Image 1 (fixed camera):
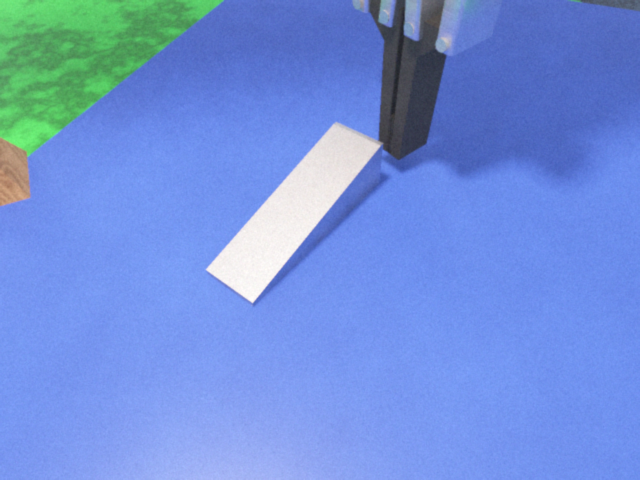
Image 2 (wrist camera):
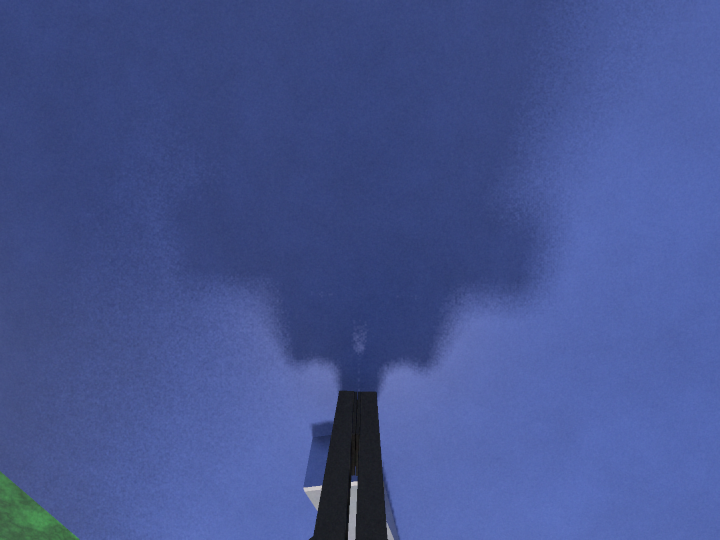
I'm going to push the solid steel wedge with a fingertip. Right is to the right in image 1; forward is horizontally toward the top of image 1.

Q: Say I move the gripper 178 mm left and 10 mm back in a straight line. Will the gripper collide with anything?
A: Yes
